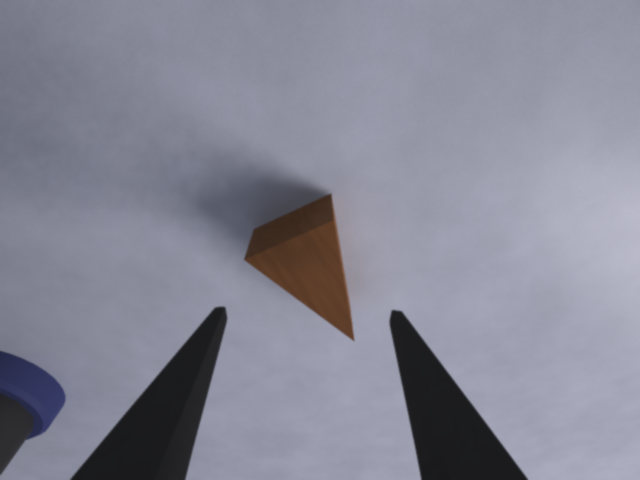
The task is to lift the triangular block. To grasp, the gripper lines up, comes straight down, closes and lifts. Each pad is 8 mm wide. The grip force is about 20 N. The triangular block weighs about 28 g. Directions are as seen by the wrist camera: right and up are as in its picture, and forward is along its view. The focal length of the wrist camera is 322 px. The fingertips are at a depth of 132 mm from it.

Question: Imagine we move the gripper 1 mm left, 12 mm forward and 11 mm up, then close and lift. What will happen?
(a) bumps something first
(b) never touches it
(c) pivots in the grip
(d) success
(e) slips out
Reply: b

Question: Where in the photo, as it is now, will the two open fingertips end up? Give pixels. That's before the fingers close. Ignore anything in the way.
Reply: (232, 281) and (382, 285)

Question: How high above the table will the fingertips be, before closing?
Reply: 37 mm
